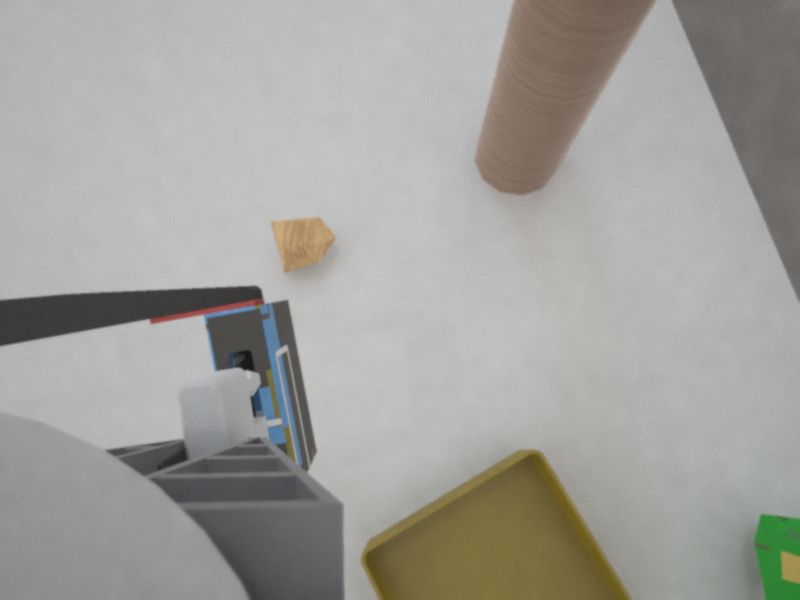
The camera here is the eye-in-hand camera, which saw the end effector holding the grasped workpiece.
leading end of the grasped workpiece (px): (256, 429)
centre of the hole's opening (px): (250, 410)
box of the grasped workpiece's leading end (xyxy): [236, 372, 276, 486]
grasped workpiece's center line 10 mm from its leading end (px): (247, 438)
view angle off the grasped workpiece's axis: 19°
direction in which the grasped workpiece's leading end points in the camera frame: [-0.02, 0.01, 1.00]
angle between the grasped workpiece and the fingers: 0°
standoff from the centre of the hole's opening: 8 mm
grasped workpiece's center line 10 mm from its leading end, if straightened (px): (247, 439)
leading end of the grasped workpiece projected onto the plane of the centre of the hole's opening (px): (263, 422)
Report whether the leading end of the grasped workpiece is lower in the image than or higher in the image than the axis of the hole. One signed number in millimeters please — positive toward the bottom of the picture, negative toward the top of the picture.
4
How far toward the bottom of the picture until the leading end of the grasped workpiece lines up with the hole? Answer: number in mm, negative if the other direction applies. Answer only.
-4
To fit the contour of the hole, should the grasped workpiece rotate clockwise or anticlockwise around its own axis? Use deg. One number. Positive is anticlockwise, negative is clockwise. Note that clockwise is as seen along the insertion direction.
1
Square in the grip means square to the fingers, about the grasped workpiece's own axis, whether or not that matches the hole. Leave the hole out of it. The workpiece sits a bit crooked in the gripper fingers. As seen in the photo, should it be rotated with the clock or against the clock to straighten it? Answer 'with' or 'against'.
with
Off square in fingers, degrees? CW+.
-8°
